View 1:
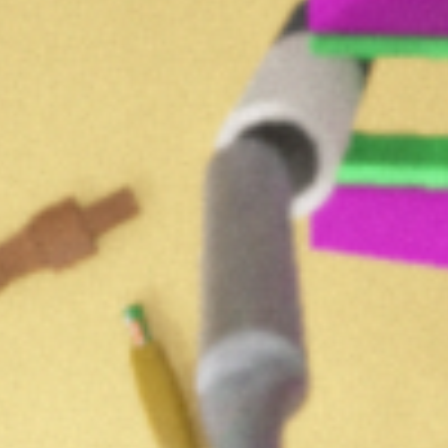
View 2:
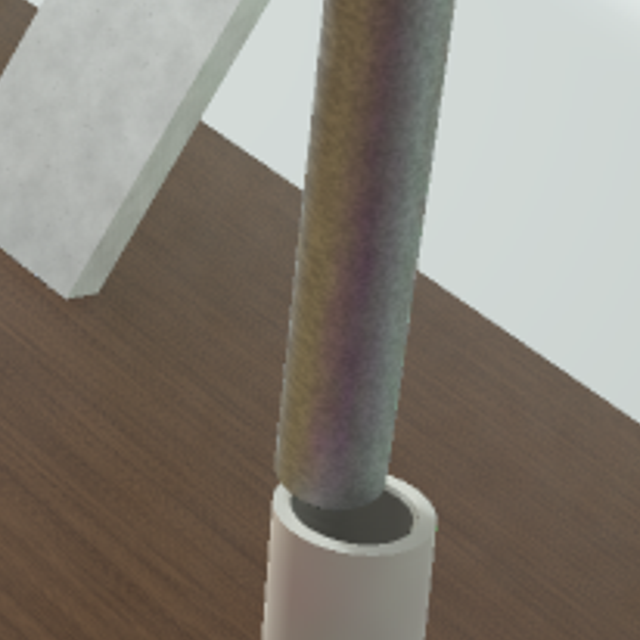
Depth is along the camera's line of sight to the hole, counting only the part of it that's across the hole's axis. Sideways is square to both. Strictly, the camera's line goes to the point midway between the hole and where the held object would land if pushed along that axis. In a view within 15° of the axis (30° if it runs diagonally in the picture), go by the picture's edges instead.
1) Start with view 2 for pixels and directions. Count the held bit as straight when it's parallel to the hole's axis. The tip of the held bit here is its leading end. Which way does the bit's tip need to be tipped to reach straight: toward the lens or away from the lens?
Toward the lens, by 10°.
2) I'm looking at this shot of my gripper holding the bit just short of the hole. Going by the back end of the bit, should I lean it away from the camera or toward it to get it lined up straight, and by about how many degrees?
Away from the camera, 10°
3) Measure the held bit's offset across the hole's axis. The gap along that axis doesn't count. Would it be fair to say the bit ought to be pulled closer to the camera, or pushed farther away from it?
pulled
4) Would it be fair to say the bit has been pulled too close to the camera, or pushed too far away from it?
pushed
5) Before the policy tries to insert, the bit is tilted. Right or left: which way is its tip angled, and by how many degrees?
Left, 2 degrees
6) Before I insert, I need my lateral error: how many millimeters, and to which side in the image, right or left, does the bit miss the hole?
2.0 mm, left
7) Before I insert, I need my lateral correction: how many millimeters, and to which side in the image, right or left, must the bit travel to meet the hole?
2.0 mm, right
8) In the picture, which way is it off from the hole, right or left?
left
